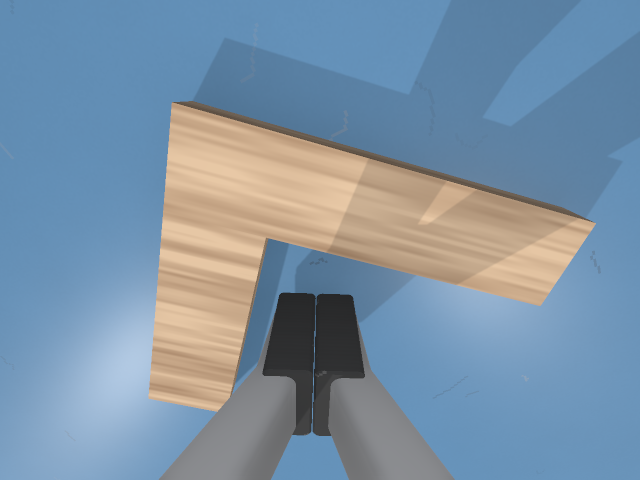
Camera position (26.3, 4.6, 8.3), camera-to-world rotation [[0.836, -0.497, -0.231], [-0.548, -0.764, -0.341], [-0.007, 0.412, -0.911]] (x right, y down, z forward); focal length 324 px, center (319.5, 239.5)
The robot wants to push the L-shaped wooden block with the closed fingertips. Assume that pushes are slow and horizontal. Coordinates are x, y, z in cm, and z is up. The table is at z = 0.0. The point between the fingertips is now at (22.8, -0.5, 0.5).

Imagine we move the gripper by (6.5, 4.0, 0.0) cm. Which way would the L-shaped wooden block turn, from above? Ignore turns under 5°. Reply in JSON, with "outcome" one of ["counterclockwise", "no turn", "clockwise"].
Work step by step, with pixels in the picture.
The push goes from (315, 320) to (470, 53).
In the picture, it goes mostly up.
The center of mass is at (303, 255).
The push's line passes right of the center of mass.
Pushing up, right of the center of mass, turns it counterclockwise.
Answer: {"outcome": "counterclockwise"}

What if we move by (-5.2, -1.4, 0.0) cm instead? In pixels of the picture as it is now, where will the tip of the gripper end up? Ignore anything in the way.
(213, 413)

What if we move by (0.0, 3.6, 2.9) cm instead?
(198, 287)

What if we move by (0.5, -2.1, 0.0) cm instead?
(364, 359)
